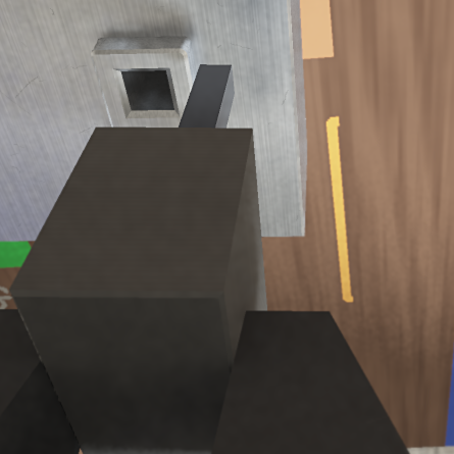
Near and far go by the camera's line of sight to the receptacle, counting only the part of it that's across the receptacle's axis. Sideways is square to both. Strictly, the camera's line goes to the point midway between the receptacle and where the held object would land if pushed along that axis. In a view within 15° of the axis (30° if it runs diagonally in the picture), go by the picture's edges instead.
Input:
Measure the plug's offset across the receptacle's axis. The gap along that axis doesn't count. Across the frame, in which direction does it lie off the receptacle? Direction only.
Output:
right
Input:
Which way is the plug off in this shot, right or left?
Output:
It's off to the right.
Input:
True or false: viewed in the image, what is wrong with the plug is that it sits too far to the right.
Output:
True
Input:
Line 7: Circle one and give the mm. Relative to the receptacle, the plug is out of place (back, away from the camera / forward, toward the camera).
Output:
Forward, toward the camera, 8 mm
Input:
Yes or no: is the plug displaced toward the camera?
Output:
Yes
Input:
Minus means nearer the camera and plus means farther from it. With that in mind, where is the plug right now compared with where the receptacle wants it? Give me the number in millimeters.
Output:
-8 mm
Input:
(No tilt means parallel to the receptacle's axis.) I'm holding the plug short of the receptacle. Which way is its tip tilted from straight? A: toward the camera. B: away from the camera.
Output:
B
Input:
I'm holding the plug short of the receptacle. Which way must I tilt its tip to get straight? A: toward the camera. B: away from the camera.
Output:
A
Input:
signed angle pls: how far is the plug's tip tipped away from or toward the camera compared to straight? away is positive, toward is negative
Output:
+2°
